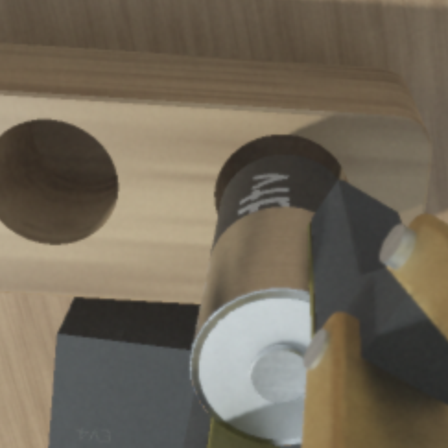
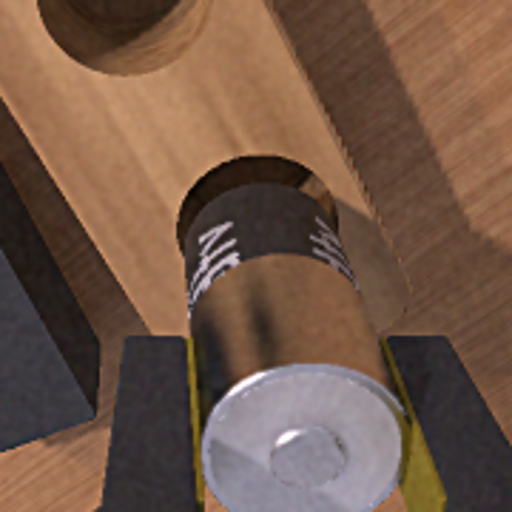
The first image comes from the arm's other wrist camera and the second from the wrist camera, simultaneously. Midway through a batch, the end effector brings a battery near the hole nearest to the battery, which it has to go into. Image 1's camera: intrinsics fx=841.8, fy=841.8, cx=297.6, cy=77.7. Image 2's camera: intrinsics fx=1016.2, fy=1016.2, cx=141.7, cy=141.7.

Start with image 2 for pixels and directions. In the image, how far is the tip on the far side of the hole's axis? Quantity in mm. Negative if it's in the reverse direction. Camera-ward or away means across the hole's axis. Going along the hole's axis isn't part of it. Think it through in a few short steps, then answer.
Image 2: tip at (261, 251), hole at (257, 228)
Image 1: tip at (284, 214), hole at (282, 197)
Let g be the gap along the axis, d the offset away from image 2's camera, and s the offset to the right in image 2
s ≈ -0.2 mm
In image 2 it looks 4.0 mm out along the axis: 0.48 g + 0.88 d = 4.0
In image 1 it looks 0.7 mm across the axis (right is positive): 0.96 d + 0.29 s = 0.7
Solving: g = 6.9 mm, d = 0.8 mm
Final answer: 0.8
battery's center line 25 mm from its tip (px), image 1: (283, 279)
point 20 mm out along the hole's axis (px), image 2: (270, 289)
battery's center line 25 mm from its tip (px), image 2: (279, 337)
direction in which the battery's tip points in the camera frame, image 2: [0.00, -0.39, 0.92]
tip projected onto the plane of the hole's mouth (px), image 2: (257, 232)
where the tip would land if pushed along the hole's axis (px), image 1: (285, 199)

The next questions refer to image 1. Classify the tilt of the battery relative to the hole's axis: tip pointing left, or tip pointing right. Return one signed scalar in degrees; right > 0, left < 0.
0

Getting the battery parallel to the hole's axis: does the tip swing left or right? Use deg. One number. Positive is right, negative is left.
0
